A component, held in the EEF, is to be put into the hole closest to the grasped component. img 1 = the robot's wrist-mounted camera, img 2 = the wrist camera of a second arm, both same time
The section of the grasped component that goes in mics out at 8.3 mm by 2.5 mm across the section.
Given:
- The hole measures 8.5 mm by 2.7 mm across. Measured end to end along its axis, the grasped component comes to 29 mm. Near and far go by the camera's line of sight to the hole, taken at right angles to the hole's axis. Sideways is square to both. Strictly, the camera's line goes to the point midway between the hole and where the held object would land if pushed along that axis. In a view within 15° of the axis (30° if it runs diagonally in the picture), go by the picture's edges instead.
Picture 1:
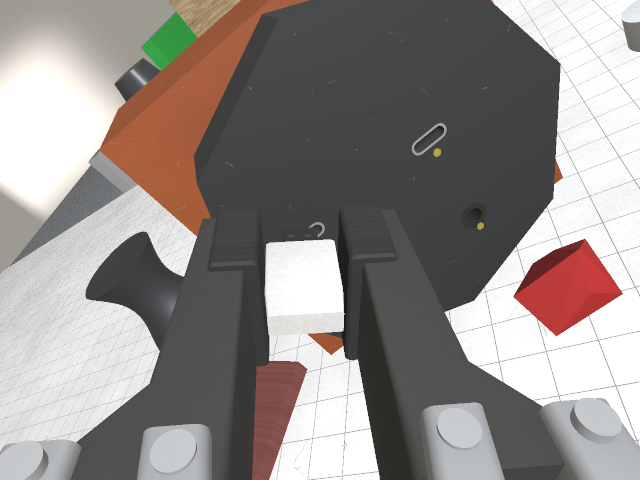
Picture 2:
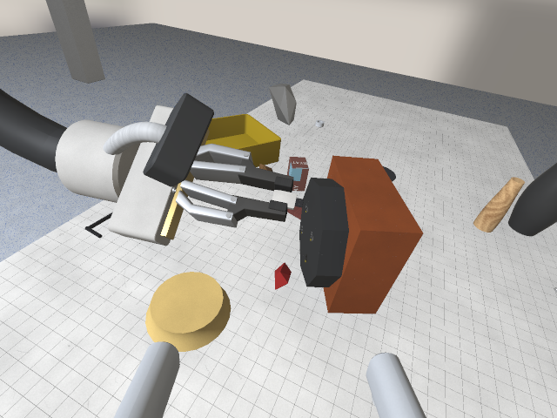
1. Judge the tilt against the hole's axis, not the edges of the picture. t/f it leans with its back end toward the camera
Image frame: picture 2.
false
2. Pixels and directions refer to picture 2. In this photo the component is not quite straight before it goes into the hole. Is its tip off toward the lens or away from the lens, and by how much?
Toward the lens, 10°
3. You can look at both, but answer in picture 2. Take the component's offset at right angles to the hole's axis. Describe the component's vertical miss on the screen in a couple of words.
Too far up
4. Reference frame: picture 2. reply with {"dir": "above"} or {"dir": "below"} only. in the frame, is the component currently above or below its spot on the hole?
{"dir": "above"}
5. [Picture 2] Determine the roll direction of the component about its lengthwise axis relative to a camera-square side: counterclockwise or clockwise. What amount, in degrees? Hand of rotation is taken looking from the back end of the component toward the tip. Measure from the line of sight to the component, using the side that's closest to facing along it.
Unclear from this view: somewhere between 5° counterclockwise and 57° counterclockwise. A closer look or another angle would help.
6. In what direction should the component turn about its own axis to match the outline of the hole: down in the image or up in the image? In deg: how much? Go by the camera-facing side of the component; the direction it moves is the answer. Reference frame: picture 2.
Up, 34°
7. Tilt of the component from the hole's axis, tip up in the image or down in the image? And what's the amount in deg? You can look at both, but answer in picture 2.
Down, 8°
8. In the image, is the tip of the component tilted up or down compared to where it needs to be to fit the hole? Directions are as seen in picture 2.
down
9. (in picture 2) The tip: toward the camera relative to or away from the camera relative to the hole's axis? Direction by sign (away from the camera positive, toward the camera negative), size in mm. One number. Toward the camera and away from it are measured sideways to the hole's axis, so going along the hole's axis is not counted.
-3
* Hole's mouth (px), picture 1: (307, 236)
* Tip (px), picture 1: (299, 231)
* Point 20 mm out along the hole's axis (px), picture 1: (331, 281)
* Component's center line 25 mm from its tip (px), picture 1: (305, 309)
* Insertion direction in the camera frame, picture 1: [-0.27, -0.47, 0.84]
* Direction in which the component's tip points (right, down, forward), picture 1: [-0.08, -0.60, 0.80]
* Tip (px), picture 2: (303, 203)
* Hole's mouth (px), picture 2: (306, 208)
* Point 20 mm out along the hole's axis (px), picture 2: (285, 206)
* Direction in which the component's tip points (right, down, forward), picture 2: [0.97, 0.21, -0.08]
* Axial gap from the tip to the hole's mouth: 4 mm
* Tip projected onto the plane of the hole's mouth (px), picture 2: (307, 203)
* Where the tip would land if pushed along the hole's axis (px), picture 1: (294, 223)
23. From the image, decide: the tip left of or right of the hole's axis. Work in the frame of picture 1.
Left
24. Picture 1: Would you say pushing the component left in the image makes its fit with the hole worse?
Yes
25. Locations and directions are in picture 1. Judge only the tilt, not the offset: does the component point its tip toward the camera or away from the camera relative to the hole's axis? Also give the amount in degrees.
Toward, 3°
